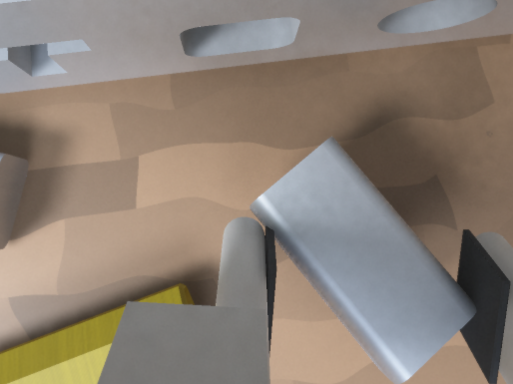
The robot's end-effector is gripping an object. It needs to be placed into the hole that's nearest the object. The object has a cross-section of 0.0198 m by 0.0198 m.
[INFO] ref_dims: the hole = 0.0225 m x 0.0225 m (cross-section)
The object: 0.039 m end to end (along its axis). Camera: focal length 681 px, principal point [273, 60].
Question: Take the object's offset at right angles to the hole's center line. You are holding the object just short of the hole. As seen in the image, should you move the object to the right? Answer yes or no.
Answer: No
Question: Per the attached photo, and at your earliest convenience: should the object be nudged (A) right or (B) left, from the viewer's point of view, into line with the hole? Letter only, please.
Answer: B
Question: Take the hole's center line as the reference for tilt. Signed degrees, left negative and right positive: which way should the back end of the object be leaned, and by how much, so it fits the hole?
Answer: -32°
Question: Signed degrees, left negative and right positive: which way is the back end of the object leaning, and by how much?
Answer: +32°
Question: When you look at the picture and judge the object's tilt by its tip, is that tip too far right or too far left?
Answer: The tip is too far left.
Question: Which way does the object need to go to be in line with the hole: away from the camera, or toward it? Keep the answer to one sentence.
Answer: It needs to go toward the camera.
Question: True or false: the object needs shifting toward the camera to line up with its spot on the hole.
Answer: True
